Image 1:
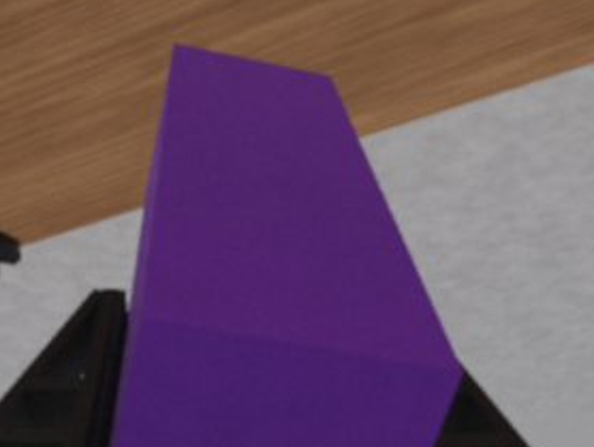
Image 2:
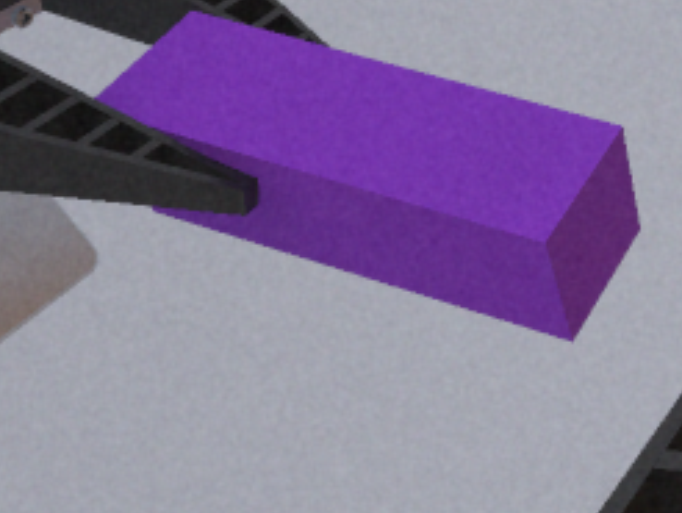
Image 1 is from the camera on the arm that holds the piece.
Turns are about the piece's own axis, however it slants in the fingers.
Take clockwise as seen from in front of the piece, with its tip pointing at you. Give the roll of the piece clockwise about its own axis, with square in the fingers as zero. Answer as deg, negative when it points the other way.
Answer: -12.3
